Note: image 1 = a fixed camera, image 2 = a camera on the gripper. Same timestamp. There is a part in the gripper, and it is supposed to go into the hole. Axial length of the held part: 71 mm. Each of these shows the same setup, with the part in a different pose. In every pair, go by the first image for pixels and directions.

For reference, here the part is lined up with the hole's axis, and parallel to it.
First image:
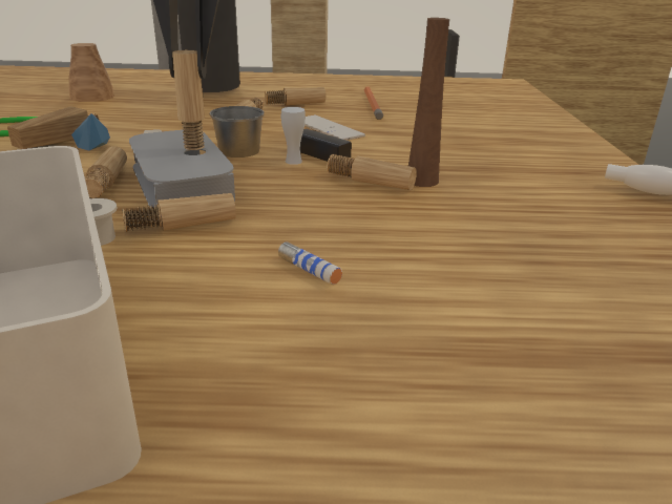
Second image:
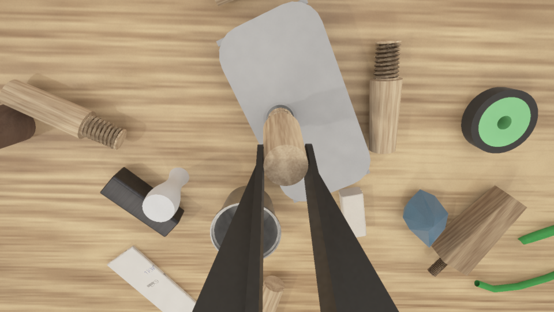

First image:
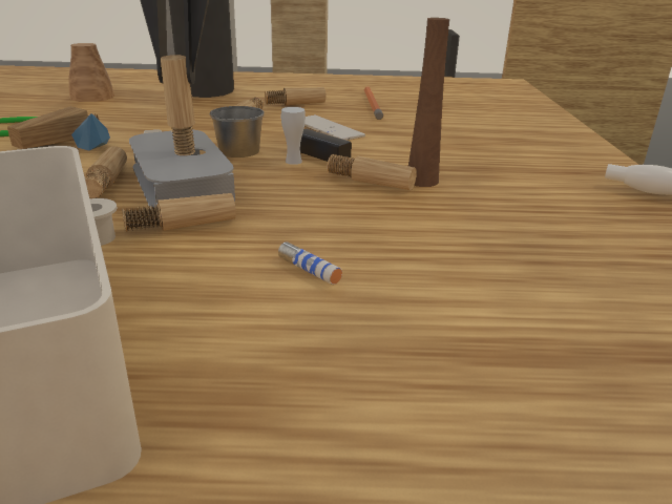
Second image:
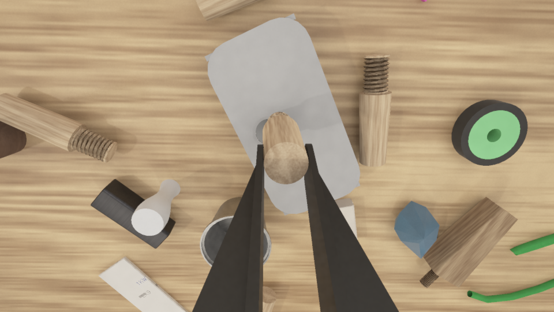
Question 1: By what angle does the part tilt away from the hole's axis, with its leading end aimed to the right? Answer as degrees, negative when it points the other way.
1

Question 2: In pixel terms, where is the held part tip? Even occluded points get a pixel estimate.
(185, 152)

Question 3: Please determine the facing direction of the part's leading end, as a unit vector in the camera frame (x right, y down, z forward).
[-0.01, 0.86, 0.51]

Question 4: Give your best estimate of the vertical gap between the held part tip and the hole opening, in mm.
0.5
